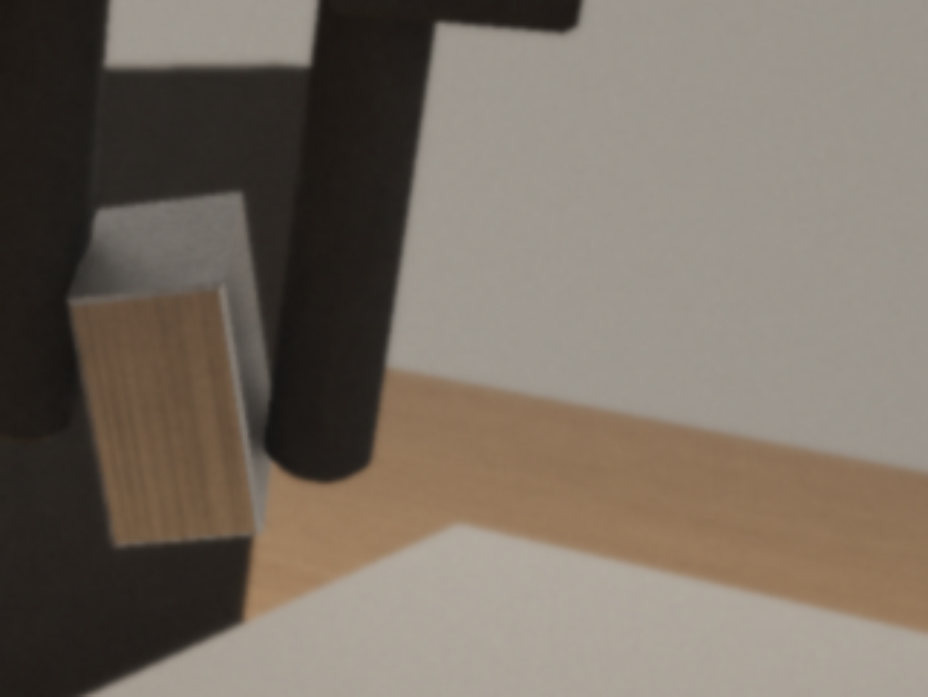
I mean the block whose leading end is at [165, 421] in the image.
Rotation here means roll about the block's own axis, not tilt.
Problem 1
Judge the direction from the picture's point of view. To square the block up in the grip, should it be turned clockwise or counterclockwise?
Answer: Clockwise

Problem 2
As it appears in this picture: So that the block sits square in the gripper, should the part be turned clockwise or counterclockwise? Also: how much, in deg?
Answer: 14° clockwise

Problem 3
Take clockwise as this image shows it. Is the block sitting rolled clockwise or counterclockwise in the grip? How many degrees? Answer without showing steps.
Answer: 14° counterclockwise

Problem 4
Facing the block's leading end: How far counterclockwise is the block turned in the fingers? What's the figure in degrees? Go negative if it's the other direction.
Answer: 14
